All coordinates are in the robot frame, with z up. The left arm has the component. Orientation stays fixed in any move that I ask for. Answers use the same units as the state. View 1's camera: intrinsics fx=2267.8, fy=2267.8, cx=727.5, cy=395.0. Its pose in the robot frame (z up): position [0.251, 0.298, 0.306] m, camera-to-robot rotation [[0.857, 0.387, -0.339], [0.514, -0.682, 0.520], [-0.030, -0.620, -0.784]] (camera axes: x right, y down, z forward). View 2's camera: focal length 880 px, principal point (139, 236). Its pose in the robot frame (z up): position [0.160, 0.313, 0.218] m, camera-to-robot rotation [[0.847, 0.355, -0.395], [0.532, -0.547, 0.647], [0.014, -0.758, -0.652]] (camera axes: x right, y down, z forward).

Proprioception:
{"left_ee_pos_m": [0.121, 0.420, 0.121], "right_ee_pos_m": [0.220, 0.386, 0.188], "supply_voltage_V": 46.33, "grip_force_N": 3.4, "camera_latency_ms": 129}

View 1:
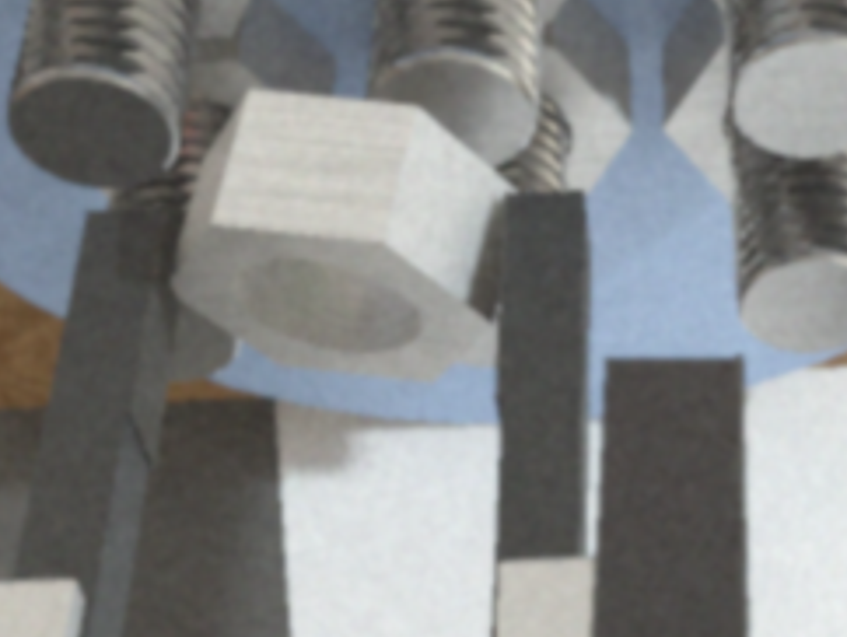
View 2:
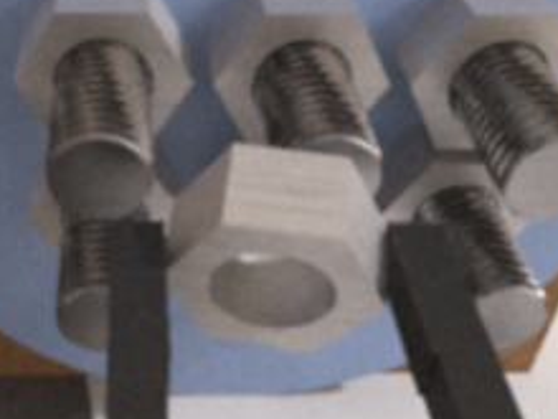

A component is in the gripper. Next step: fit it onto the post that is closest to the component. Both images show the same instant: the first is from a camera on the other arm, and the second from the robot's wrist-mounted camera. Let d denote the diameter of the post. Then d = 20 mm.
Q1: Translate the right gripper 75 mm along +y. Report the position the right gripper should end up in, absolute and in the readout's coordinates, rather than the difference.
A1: [0.220, 0.461, 0.188]
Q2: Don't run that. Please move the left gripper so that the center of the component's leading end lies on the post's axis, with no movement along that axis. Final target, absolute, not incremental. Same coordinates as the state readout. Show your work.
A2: Now at [0.121, 0.420, 0.121]
Move by [0.008, 0.005, 0.001]
x: 0.121 + 0.008 = 0.129
y: 0.420 + 0.005 = 0.425
z: 0.121 + 0.001 = 0.122
So: [0.129, 0.425, 0.122]
